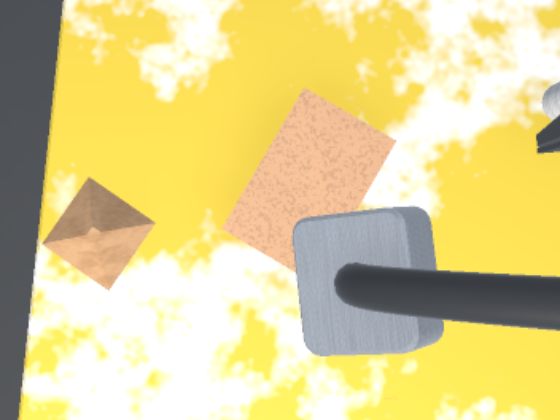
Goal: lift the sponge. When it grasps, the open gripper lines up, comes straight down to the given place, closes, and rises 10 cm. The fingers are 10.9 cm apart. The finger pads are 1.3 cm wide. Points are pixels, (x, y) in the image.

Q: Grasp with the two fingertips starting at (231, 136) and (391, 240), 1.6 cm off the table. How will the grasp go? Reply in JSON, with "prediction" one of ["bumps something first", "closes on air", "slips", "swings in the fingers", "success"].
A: {"prediction": "success"}
